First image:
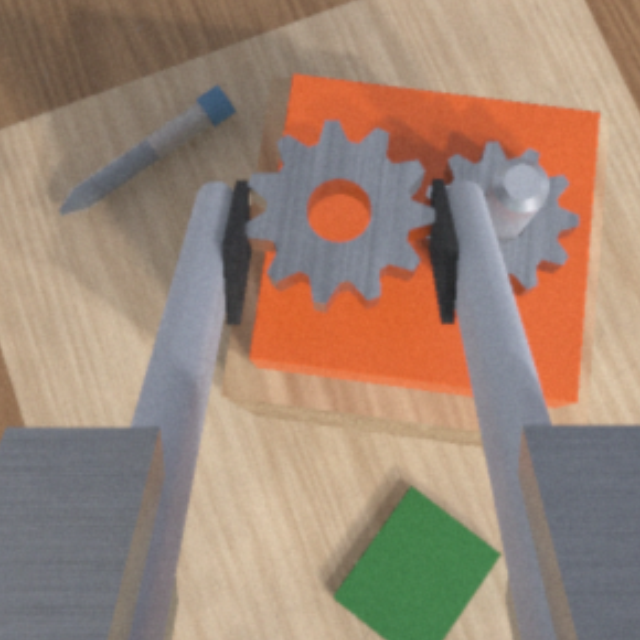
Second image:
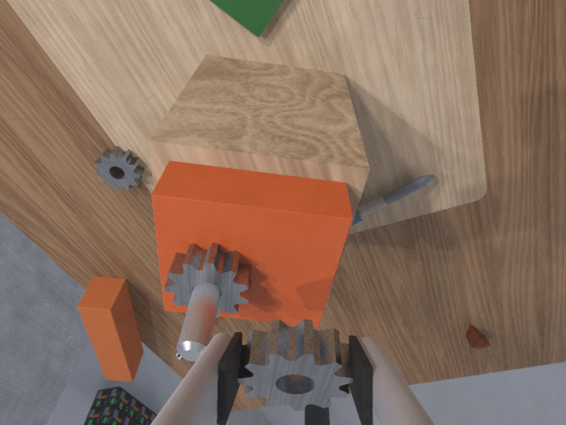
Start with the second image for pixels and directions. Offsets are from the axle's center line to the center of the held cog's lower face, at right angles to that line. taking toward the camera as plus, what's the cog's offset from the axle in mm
+14 mm
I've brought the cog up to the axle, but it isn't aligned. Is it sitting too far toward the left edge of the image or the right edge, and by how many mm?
The right edge, 34 mm
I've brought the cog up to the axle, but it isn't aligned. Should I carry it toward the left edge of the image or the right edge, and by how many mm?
The left edge, 34 mm
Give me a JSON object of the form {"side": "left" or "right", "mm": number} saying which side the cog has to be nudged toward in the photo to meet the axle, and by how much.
{"side": "left", "mm": 34}
